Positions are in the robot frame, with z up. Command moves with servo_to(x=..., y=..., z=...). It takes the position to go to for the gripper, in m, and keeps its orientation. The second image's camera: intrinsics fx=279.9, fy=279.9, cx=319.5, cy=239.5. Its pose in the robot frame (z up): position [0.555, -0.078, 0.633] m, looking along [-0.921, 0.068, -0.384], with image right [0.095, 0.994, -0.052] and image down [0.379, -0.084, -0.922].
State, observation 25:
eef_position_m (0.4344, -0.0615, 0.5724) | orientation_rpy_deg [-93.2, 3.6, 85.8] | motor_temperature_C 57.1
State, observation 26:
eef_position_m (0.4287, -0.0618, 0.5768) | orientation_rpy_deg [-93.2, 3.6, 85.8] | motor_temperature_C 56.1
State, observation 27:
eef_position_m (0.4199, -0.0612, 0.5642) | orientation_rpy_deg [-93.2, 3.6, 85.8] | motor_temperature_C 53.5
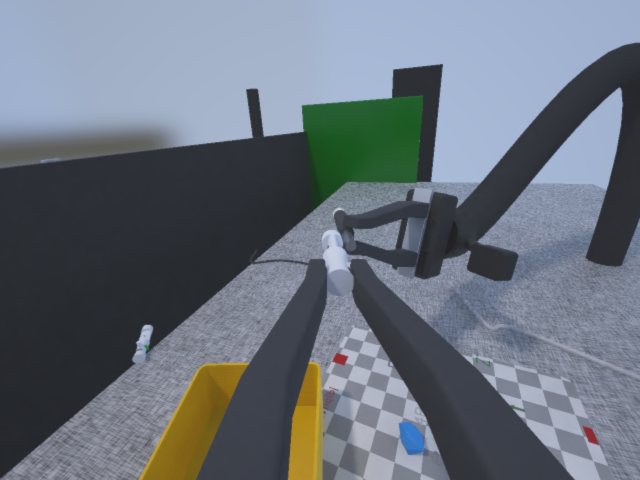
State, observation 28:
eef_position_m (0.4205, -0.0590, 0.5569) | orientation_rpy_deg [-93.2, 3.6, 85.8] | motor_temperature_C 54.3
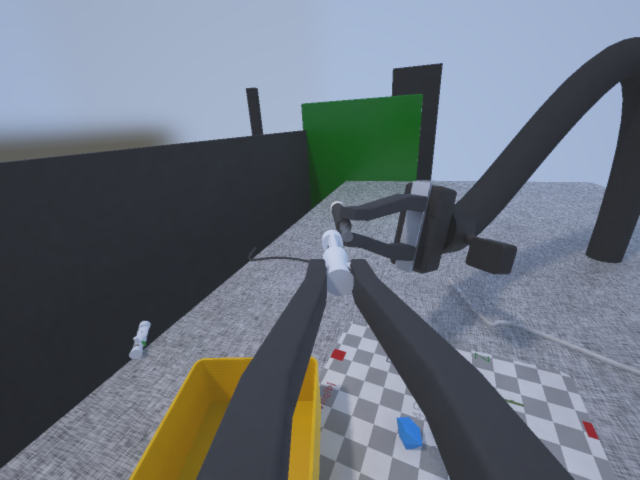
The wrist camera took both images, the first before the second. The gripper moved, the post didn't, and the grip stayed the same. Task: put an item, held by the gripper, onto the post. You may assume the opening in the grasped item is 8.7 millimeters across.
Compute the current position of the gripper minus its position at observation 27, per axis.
(0.0006, 0.0022, -0.0073)

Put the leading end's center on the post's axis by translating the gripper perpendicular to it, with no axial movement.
servo_to(x=0.4213, y=-0.0472, z=0.5574)
